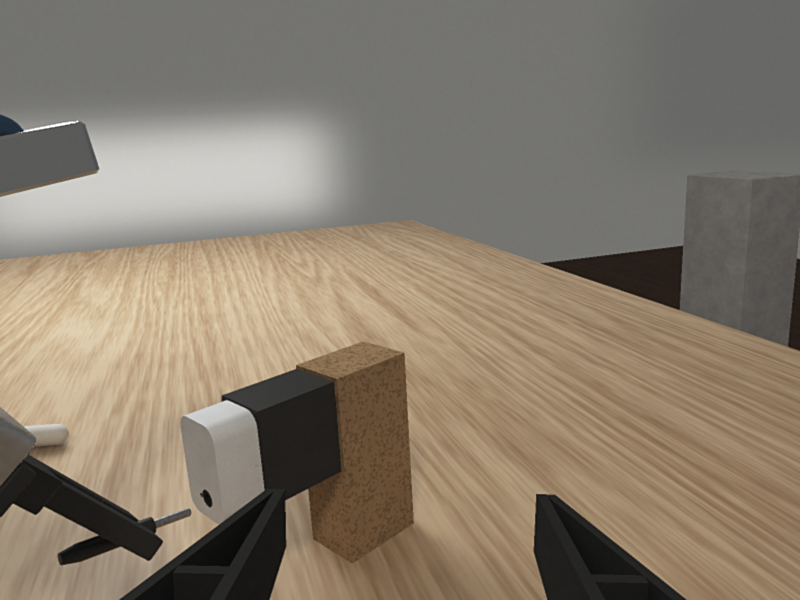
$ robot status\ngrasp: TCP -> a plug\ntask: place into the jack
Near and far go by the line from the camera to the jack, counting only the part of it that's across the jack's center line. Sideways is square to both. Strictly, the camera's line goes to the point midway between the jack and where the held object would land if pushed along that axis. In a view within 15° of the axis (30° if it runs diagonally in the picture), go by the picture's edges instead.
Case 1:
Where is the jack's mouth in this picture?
[207, 498]

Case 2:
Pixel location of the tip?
[190, 511]

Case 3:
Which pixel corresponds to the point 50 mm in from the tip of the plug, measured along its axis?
[76, 553]

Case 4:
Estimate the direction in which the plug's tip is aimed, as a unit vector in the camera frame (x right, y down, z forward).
[0.71, -0.12, 0.70]

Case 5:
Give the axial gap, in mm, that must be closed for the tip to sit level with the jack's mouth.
7 mm

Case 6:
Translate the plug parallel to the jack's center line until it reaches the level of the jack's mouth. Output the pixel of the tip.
[204, 504]

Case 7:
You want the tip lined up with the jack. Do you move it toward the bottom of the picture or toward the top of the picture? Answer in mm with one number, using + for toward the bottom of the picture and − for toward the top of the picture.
-2

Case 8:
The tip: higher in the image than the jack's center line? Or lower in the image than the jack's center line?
Lower

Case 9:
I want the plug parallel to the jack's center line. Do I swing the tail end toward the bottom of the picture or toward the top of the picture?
Down

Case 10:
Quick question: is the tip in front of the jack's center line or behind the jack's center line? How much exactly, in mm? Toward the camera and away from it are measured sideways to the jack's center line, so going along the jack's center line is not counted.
Behind, 6 mm

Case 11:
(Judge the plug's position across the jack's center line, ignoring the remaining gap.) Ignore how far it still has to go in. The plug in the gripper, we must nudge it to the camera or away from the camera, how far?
To the camera, 6 mm.

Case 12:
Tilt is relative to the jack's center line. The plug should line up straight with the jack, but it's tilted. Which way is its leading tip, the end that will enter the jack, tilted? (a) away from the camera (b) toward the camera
a
